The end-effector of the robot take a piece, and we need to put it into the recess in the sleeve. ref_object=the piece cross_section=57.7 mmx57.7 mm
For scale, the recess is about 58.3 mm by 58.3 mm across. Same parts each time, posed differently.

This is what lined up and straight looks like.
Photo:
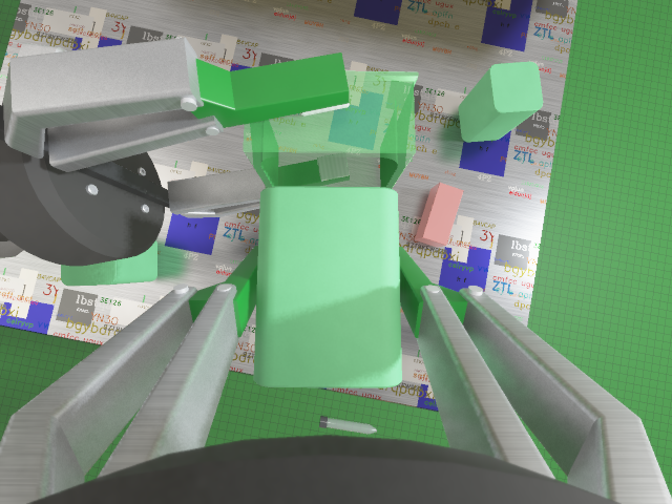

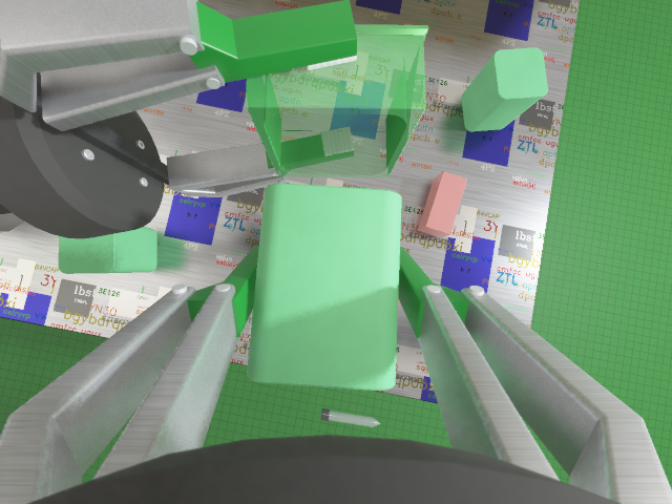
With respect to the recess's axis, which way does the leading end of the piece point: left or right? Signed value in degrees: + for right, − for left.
3.4

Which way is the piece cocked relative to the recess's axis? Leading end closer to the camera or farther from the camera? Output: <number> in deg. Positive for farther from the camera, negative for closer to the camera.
0.1

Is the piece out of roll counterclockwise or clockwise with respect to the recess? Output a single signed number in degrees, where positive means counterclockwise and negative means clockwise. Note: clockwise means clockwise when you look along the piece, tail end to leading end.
0.0

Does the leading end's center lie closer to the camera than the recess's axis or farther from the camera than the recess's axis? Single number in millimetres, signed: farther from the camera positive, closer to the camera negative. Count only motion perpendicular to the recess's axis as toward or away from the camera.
6.9

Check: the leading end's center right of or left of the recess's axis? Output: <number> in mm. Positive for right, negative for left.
-0.6

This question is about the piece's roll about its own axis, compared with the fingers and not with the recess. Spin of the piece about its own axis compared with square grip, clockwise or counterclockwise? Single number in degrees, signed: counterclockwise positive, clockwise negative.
0.0
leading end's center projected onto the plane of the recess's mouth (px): (332, 157)

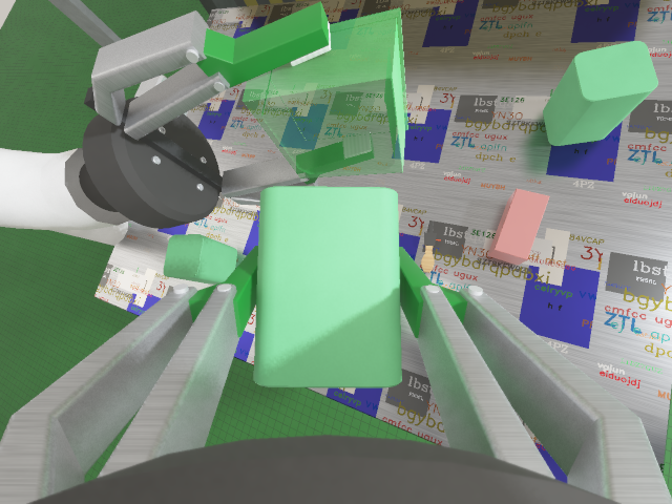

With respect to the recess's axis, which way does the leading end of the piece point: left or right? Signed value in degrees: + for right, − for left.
-7.0

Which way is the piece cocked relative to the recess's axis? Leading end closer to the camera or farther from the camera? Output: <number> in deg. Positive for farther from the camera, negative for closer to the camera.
-8.1

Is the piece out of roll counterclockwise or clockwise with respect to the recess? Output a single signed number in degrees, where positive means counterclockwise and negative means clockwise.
-18.3

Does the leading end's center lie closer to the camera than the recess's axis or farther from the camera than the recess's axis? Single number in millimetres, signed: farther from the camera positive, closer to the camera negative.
2.6

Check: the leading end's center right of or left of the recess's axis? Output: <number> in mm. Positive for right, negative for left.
2.2

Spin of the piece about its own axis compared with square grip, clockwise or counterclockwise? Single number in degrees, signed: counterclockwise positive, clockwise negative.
0.0
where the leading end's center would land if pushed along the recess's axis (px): (337, 145)

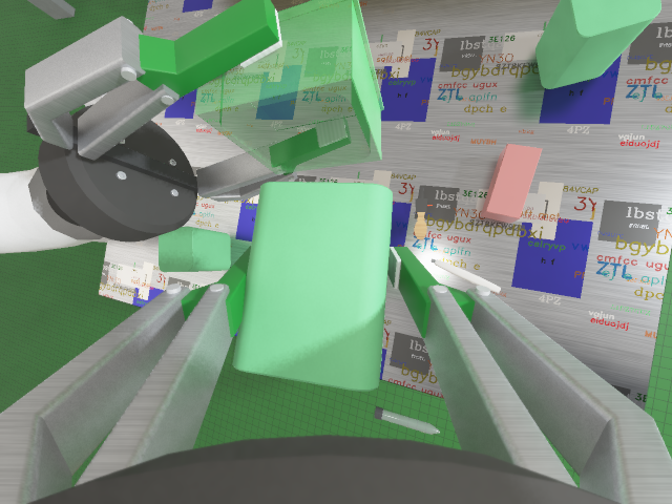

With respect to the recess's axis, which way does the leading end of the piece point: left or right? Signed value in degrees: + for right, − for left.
5.9

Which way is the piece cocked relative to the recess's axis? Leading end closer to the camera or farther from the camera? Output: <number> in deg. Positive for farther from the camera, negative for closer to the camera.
2.7

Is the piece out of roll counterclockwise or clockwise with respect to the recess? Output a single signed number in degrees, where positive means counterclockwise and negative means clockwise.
-7.2

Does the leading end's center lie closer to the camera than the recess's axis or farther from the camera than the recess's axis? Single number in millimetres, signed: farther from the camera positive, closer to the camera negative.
7.5

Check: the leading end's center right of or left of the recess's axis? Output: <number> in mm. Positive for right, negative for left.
15.2

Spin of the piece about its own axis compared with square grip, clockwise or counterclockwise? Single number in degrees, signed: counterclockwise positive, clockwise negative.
11.7
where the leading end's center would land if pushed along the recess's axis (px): (333, 149)

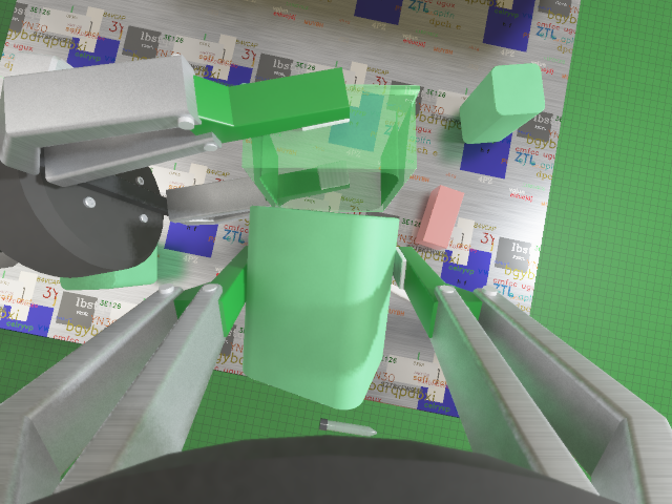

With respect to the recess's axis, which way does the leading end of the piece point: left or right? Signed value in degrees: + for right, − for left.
4.7

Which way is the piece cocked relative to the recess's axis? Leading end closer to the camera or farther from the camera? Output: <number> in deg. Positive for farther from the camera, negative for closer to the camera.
-14.6

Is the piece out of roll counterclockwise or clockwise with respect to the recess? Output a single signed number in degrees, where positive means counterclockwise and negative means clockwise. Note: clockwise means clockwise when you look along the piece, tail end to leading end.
21.7

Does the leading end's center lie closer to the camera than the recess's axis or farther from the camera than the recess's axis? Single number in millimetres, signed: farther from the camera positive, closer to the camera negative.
-5.4

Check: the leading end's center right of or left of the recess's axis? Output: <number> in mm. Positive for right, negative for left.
1.0

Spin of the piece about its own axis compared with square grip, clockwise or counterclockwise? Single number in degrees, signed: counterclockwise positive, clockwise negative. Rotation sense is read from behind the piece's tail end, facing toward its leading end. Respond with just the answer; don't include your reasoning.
22.3
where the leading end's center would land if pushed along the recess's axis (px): (331, 191)

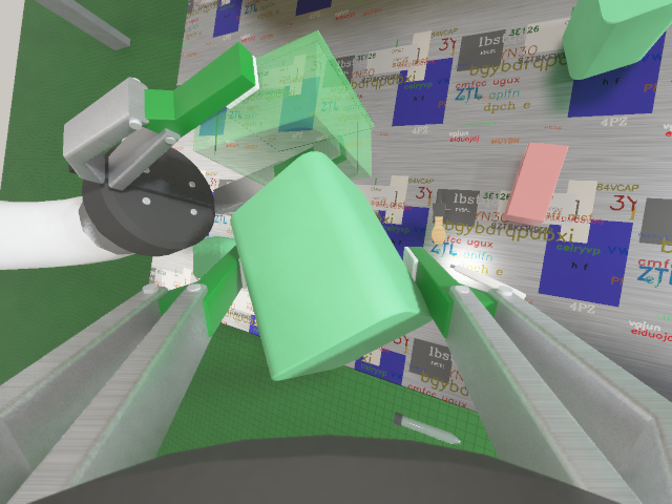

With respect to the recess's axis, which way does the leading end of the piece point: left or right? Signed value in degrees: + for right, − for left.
-18.8

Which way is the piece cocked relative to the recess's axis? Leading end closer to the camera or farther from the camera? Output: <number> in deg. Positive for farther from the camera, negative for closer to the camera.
25.1

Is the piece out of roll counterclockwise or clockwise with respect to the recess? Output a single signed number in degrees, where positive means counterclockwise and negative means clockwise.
2.3

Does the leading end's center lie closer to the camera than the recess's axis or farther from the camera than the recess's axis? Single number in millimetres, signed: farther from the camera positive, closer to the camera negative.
3.6

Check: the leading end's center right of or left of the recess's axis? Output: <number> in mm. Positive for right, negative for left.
6.2

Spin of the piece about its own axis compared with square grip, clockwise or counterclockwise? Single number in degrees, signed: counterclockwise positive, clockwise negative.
33.3
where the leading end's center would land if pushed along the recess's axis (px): (303, 169)

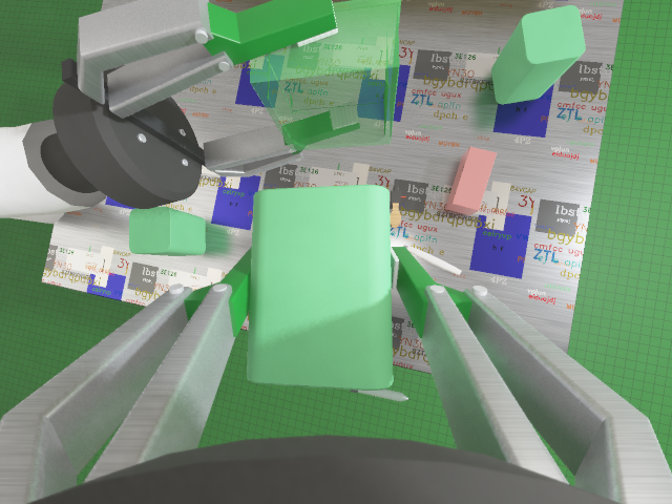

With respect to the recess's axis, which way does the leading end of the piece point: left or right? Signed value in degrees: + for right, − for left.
0.0

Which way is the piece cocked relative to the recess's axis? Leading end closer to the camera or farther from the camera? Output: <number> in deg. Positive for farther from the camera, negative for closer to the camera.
0.0

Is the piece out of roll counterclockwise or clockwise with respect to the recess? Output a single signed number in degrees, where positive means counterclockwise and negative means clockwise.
-0.3

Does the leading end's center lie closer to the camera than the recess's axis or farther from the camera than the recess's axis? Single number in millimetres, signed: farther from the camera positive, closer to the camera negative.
-9.5

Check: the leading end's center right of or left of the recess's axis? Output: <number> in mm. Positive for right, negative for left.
-2.4

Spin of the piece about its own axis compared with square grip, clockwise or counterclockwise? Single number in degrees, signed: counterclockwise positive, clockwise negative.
8.9
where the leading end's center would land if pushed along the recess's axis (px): (328, 108)

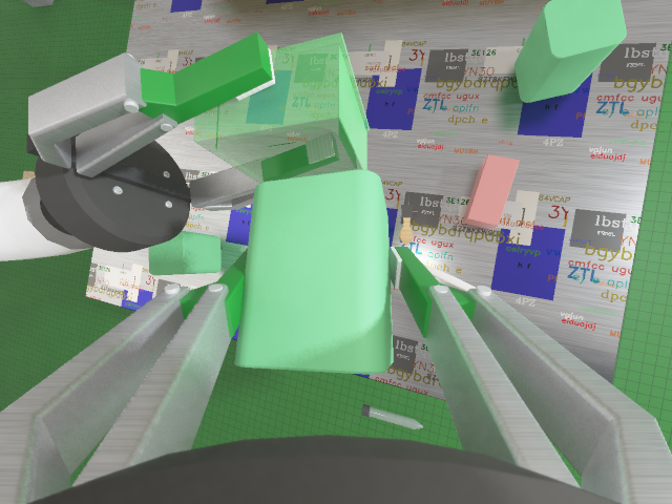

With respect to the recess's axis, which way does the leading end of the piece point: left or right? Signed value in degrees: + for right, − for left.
2.0

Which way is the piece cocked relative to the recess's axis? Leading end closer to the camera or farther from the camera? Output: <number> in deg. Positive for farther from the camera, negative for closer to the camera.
10.6

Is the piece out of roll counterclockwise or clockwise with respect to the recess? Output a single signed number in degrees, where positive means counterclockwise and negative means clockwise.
-1.1

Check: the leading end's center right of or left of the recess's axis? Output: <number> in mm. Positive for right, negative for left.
17.6

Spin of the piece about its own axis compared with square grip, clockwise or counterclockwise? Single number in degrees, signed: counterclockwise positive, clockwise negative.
15.7
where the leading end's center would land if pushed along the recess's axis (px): (327, 163)
